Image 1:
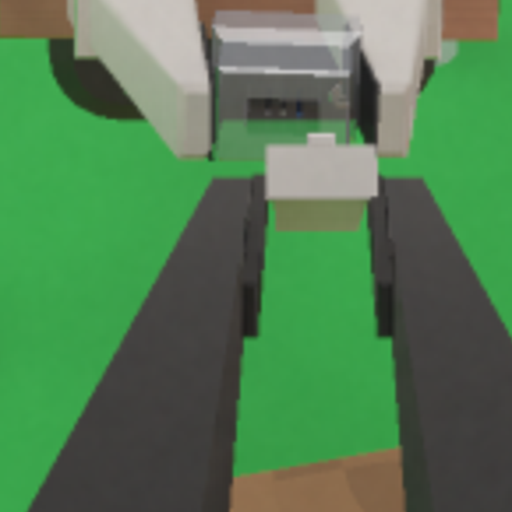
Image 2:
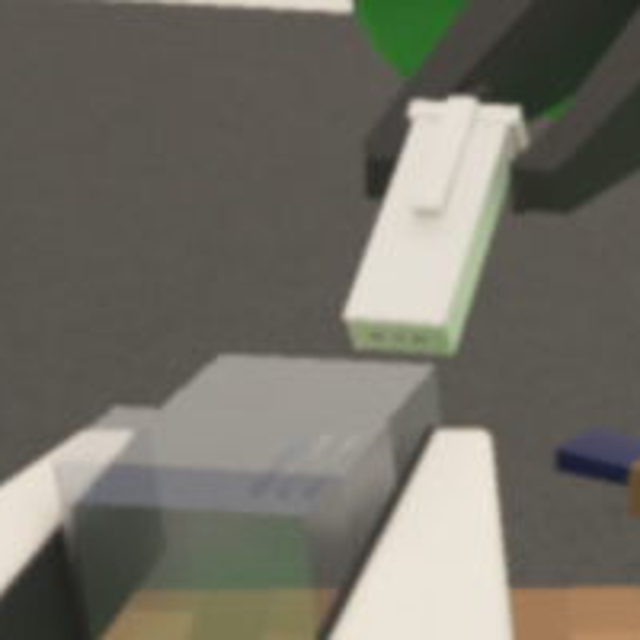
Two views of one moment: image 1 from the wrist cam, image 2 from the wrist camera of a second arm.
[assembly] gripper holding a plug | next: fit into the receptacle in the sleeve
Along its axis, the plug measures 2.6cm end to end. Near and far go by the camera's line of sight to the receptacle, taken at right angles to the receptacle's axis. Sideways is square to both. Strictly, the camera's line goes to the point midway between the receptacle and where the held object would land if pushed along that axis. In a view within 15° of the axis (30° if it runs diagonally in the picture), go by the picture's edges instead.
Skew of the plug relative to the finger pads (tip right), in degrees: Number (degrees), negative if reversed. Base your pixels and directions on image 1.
-1
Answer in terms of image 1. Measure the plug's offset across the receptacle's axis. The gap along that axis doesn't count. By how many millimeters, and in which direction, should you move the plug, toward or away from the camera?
2 mm toward the camera
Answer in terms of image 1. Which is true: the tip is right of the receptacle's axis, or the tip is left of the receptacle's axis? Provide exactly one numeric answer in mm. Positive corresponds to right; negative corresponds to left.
4
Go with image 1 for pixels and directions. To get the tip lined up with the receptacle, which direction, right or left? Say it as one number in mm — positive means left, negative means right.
4
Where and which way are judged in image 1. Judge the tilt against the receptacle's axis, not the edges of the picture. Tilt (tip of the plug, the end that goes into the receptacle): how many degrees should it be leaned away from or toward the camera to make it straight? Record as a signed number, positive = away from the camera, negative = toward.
-30°
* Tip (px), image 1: (316, 210)
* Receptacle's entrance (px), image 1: (282, 117)
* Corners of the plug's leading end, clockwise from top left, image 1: (275, 190), (357, 190), (357, 231), (275, 231)
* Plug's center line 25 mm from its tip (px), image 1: (321, 173)
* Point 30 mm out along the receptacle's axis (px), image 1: (276, 208)
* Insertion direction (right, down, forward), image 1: [0.00, -0.18, 0.98]
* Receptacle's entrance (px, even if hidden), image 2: (337, 431)
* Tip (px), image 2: (398, 337)
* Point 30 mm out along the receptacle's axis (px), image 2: (464, 291)
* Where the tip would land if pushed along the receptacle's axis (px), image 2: (286, 456)
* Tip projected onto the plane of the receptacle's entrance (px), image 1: (316, 136)
